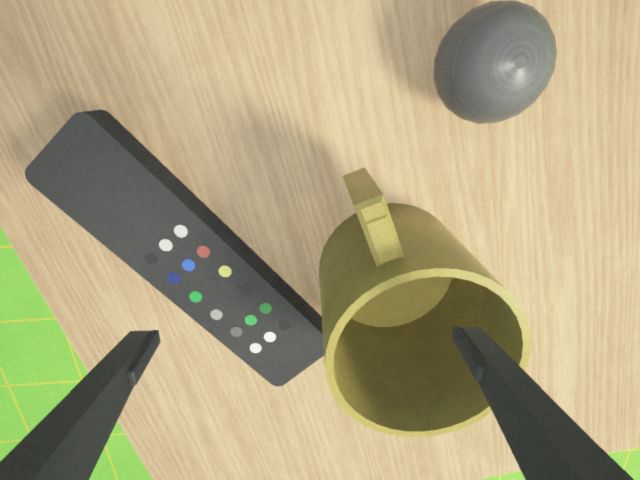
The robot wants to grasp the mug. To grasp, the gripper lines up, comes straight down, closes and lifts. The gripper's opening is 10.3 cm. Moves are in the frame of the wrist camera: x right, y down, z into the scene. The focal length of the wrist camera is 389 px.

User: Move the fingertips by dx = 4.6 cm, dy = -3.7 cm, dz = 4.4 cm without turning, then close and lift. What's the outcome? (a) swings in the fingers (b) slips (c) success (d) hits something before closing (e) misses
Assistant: c

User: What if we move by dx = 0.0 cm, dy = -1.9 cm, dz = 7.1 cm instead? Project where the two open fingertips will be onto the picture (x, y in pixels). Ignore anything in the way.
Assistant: [214, 267] and [407, 266]

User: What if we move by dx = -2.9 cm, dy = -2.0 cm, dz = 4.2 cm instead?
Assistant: [133, 268] and [358, 267]
